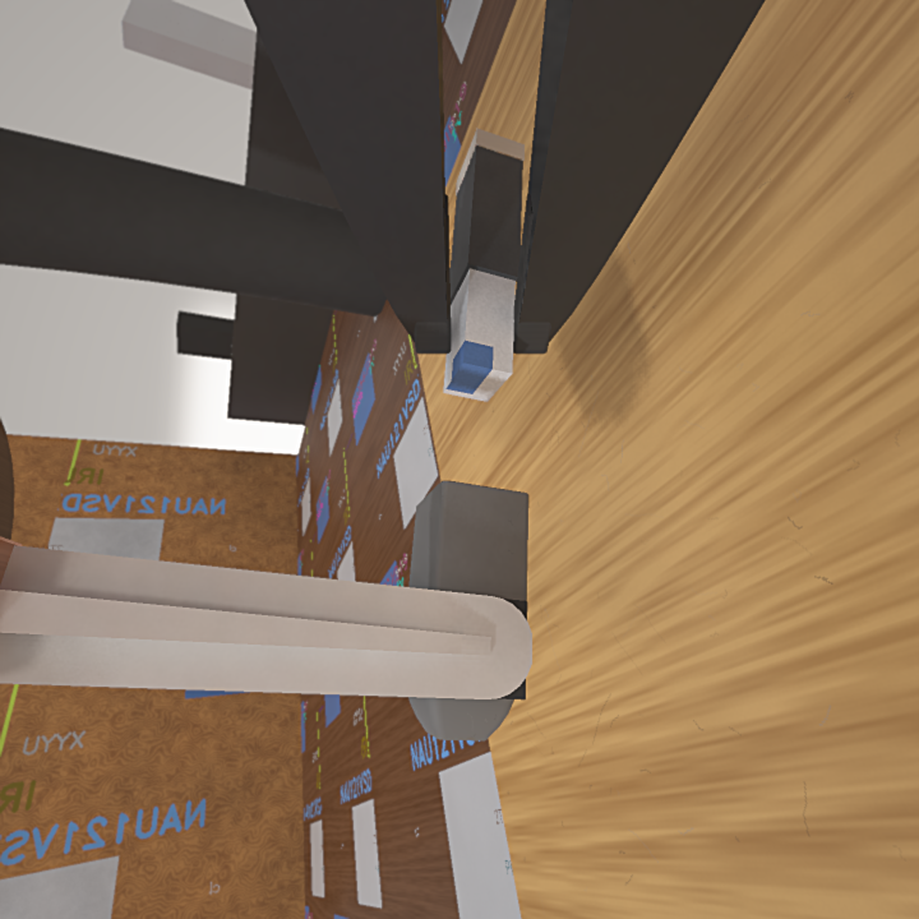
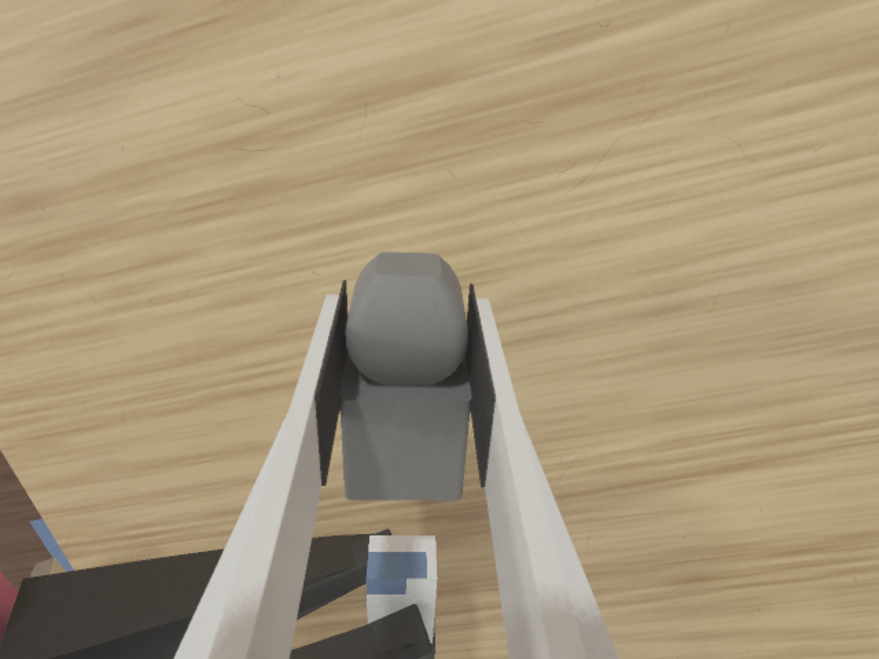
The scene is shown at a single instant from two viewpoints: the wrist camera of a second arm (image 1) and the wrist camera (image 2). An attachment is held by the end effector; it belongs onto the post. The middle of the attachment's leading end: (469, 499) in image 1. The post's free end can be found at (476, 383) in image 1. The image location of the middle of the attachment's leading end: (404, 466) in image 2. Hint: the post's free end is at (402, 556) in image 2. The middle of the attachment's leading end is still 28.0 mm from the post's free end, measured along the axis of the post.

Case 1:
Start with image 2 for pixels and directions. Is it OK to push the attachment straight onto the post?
Yes. It's lined up and straight, so push it straight on.
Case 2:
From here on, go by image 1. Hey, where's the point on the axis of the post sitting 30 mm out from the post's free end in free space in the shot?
(468, 508)
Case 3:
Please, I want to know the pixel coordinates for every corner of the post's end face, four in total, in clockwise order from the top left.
(463, 362), (512, 373), (487, 401), (443, 392)
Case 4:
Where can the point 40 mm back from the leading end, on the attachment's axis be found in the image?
(457, 703)
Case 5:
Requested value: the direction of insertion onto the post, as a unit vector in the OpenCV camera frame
[0.06, -0.94, 0.34]
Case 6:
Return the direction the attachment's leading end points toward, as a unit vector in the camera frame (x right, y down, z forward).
[0.06, -0.94, 0.34]
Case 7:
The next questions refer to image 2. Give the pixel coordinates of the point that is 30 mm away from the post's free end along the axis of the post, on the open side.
(404, 459)
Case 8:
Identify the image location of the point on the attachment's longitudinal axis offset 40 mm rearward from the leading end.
(408, 293)
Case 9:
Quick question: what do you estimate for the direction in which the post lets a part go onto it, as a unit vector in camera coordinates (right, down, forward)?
[-0.04, 0.87, 0.50]
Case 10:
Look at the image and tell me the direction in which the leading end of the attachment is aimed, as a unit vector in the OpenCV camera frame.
[-0.04, 0.87, 0.50]
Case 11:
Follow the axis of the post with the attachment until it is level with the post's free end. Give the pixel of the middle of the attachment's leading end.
(402, 556)
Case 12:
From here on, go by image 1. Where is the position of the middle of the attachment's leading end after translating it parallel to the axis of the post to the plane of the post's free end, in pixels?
(476, 383)
